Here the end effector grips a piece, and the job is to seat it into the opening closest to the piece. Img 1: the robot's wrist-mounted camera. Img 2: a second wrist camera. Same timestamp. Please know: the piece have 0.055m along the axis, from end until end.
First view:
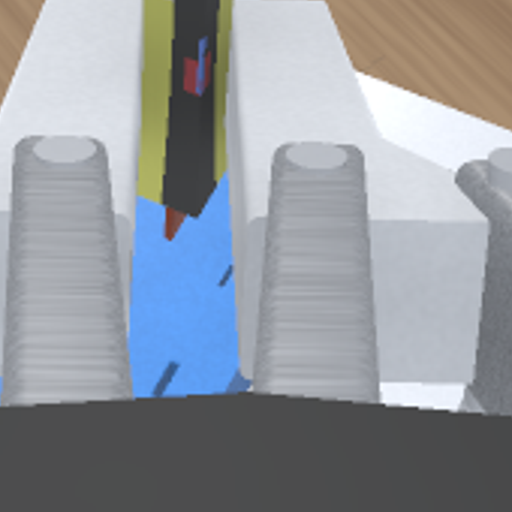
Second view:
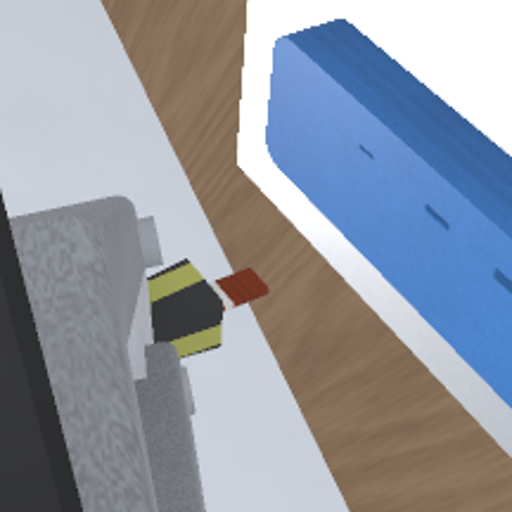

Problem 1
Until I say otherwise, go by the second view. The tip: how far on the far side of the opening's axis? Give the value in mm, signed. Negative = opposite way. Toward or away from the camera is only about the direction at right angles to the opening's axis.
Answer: 0.7
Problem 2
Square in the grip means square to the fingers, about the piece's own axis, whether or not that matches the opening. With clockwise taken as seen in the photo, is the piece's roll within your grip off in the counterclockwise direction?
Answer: No
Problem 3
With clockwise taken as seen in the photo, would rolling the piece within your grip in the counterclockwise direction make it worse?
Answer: No
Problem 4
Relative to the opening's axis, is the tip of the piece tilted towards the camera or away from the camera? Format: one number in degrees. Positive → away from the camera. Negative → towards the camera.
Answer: 0
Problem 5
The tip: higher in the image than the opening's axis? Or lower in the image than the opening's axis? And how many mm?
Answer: Higher, 0.9 mm
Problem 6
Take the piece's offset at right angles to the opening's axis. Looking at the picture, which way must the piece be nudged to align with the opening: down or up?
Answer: Down
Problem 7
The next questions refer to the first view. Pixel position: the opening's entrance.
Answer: [165, 378]
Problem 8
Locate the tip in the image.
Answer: [177, 223]
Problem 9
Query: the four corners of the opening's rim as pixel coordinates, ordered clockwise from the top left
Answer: [171, 360], [179, 364], [159, 397], [151, 394]
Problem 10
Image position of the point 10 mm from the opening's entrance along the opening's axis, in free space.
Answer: [167, 330]
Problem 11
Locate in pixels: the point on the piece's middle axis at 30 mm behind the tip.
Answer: [187, 27]
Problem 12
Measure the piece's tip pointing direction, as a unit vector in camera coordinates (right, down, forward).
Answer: [-0.07, 0.75, 0.65]
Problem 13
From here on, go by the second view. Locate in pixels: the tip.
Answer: [259, 280]
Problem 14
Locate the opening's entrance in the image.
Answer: [436, 217]
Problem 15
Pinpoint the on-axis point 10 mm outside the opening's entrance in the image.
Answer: [377, 240]
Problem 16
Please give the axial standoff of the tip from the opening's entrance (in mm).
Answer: 28.2 mm
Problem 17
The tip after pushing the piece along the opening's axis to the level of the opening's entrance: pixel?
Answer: [431, 212]
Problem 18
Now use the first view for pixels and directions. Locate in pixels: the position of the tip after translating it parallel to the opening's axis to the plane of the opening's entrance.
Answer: [169, 371]
